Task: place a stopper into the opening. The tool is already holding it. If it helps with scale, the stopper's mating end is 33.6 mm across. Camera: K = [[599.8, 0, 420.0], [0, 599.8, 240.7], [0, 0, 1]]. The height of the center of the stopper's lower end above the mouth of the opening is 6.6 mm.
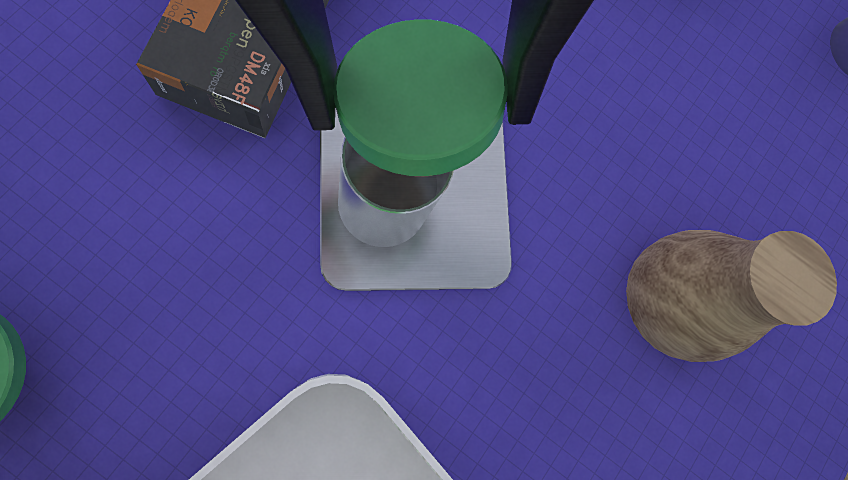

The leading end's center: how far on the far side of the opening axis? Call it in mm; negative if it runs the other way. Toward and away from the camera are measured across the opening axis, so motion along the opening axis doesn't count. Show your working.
Leading end at (421, 139), opening at (398, 157)
Gap along the axis ≈ 6.6 mm
Pushed straight in, it lands at (418, 147)
Its miss has a component of 17.0 px to the far side
Scale that way ≈ 2.96 px/mm
Offset = 17.0 / 2.96 = 5.7 mm
Answer: +5.7

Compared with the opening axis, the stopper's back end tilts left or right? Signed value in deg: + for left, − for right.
+13

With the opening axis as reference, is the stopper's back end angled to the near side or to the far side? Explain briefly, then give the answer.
Leading end at (421, 139)
20 mm back along its center line: (420, 99)
If it were straight, that would be at (432, 113)
The difference has a component of 10.2 px to the far side
At about 3.32 px/mm, that's 10.2 / 3.32 = 3.1 mm
Its back end leans asin(3.1 / 20) = 9° that way, so its leading end points to the near side
Answer: Far side
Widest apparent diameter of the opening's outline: 107 px
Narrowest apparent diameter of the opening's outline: 100 px
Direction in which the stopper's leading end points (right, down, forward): [0.02, 0.41, 0.91]
